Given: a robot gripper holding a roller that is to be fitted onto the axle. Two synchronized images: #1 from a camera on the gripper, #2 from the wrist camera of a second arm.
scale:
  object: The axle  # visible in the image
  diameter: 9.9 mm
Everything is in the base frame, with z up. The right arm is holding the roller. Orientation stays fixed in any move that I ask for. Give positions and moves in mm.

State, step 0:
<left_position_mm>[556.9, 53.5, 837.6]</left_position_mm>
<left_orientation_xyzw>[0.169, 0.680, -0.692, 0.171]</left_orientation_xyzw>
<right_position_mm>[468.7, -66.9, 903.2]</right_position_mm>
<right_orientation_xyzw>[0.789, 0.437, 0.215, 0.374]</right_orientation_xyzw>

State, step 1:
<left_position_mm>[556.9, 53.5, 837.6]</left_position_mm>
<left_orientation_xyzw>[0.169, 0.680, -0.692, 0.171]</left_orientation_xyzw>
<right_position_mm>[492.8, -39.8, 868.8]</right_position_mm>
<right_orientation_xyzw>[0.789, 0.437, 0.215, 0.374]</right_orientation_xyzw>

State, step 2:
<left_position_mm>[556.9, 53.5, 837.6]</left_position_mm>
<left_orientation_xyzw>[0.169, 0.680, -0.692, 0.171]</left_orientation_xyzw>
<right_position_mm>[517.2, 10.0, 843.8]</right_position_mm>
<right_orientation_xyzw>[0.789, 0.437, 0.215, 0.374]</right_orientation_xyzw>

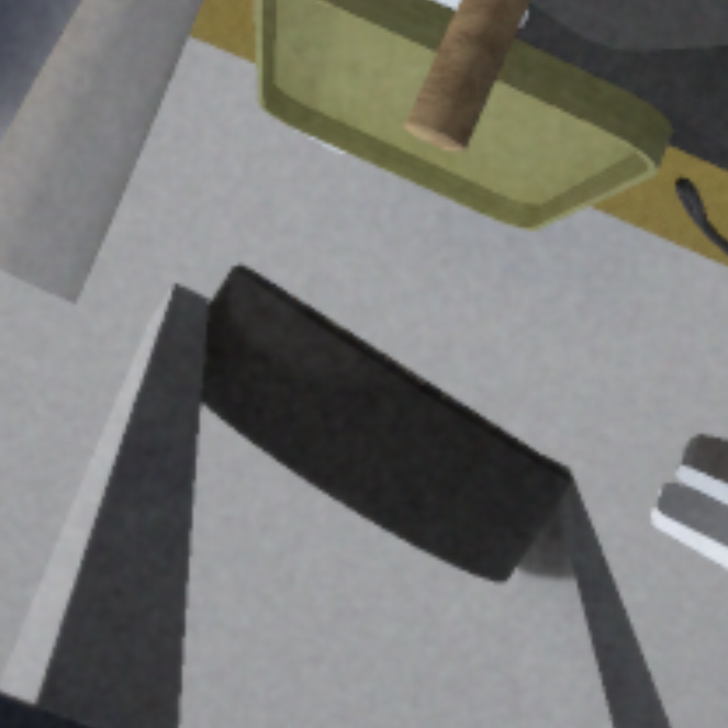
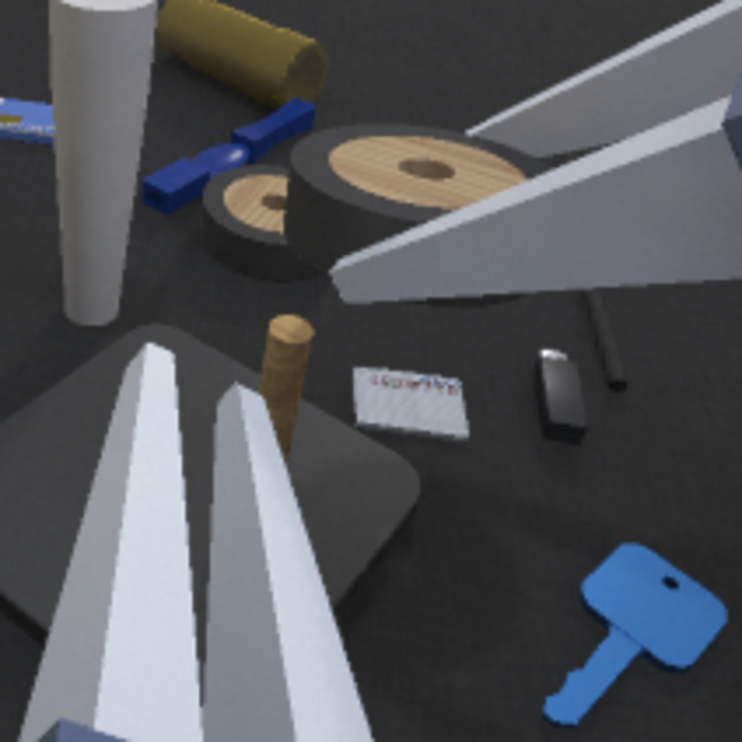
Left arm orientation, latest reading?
[0.169, 0.680, -0.692, 0.171]
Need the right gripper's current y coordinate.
10.0
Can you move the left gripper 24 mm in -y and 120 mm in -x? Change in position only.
[-120.0, -24.0, 0.0]
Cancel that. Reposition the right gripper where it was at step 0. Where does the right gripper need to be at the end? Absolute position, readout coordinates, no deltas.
[468.7, -66.9, 903.2]
